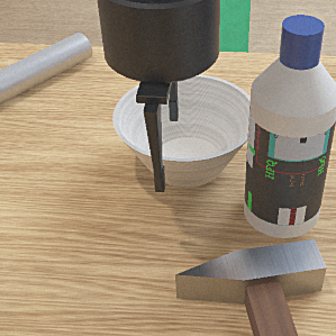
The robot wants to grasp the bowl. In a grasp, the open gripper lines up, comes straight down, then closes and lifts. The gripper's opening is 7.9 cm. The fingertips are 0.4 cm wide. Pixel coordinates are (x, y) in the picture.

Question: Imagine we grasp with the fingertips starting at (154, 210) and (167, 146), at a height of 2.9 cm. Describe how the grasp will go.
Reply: It swings in the fingers, since they grip too far from its center of mass.
